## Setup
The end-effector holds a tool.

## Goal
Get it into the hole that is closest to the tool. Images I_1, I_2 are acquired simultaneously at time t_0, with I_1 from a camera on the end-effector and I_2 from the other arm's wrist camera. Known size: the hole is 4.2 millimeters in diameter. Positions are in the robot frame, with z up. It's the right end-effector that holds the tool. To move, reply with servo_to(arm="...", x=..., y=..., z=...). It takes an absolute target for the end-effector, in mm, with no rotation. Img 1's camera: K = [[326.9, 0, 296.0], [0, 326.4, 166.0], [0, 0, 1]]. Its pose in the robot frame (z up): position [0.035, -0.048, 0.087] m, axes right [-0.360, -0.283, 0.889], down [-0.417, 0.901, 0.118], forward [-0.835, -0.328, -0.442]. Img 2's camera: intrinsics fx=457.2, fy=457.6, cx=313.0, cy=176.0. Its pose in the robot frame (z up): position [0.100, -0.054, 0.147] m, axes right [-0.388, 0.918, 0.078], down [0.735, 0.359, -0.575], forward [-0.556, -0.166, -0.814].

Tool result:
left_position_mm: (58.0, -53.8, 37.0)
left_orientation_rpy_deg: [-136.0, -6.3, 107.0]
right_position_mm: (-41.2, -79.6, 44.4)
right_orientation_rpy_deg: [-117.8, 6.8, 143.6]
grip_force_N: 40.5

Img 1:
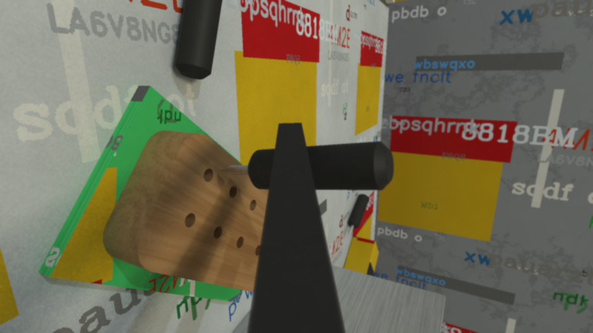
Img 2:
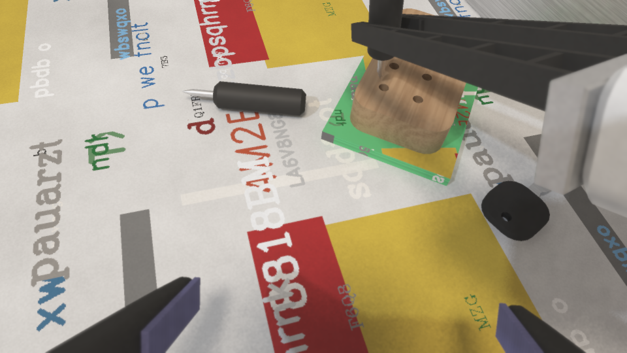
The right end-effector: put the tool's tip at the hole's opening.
servo_to(arm="right", x=-39.2, y=-76.9, z=42.4)
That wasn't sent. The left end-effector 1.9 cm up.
servo_to(arm="left", x=58.0, y=-53.8, z=56.0)
